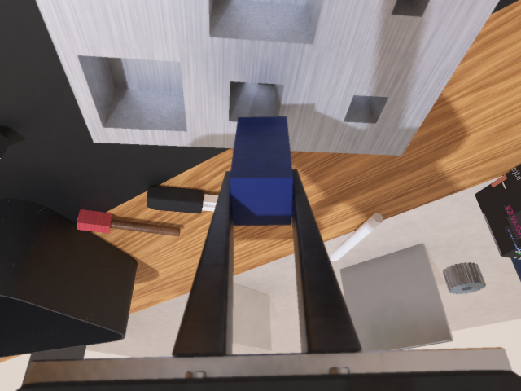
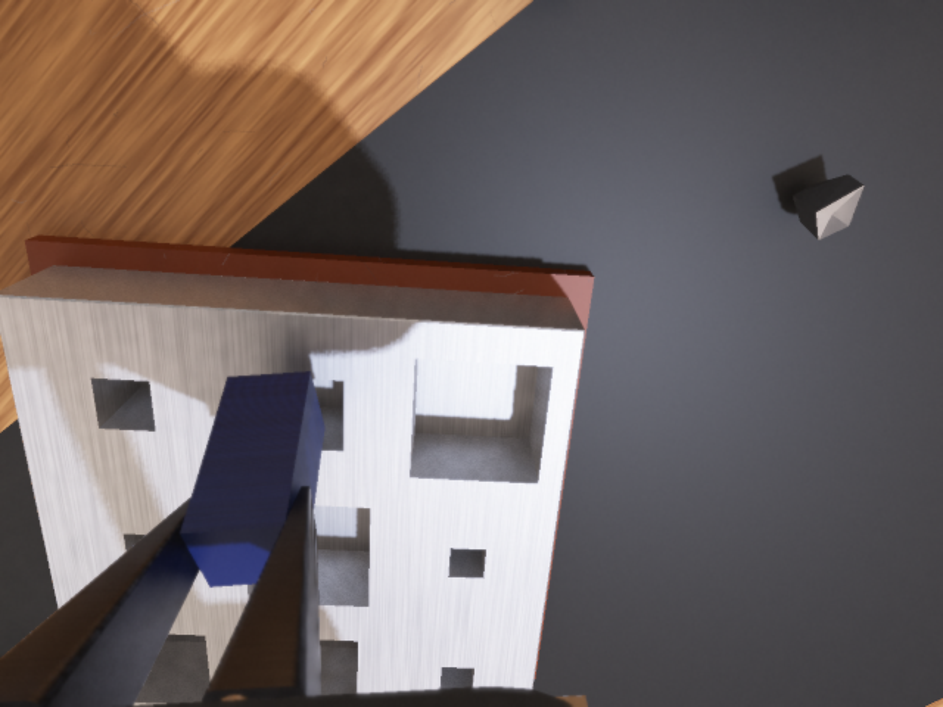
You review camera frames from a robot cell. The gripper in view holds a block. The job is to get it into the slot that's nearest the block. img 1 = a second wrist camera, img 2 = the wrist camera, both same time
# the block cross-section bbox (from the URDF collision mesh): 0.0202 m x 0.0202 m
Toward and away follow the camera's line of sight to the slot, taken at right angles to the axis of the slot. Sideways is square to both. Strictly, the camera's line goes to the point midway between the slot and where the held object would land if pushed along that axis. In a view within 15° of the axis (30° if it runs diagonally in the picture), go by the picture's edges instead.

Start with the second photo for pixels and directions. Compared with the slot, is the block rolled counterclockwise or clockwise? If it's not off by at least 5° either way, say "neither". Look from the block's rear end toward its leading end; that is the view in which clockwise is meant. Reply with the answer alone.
Counterclockwise
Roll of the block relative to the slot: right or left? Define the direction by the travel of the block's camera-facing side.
Left
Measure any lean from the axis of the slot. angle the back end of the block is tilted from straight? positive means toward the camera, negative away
-15°
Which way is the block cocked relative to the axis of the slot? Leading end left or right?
Left
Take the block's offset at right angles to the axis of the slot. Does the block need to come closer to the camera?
No.
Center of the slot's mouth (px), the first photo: (255, 103)
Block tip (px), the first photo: (262, 138)
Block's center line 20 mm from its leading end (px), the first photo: (262, 163)
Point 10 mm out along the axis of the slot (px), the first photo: (255, 120)
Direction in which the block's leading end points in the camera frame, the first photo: [0.01, -0.60, 0.80]
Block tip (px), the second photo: (278, 402)
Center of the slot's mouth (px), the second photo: (303, 414)
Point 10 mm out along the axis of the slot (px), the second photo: (295, 432)
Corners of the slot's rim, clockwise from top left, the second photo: (261, 376), (343, 380), (344, 451), (265, 447)
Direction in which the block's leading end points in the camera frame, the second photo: [-0.07, -0.66, 0.75]
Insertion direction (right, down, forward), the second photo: [-0.02, -0.38, 0.92]
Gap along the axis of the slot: 11 mm
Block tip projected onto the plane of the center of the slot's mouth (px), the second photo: (288, 384)
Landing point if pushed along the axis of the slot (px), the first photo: (262, 120)
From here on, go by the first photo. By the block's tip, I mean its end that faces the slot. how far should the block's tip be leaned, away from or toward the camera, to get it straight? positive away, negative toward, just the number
-19°
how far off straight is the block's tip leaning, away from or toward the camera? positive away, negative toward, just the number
+19°
